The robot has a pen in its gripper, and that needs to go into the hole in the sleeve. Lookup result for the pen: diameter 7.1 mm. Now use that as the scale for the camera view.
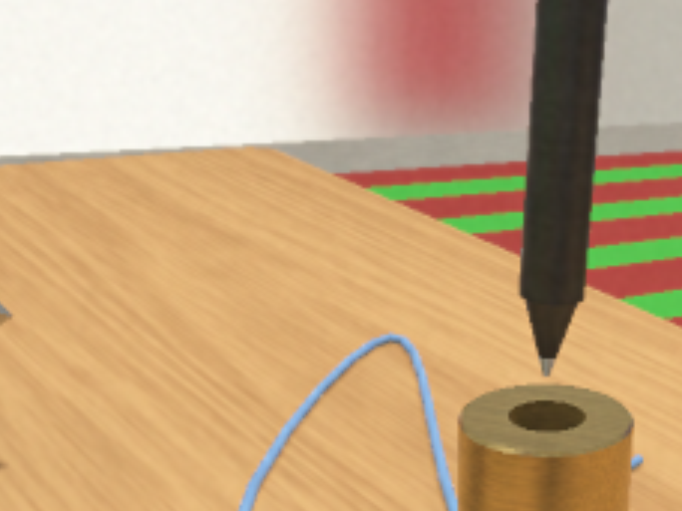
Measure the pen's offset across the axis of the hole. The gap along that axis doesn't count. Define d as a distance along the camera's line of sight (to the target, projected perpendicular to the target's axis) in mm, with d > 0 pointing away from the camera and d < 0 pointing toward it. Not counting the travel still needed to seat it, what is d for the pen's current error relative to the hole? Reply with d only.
1.5

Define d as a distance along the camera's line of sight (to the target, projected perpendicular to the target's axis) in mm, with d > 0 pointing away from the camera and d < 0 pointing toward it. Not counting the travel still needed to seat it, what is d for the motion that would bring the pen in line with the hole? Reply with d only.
-1.5

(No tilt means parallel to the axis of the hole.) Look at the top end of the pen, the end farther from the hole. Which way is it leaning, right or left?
Right

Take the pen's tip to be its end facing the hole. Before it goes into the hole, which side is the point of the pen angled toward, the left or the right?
It's angled toward the left.

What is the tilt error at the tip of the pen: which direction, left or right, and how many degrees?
Left, 2°
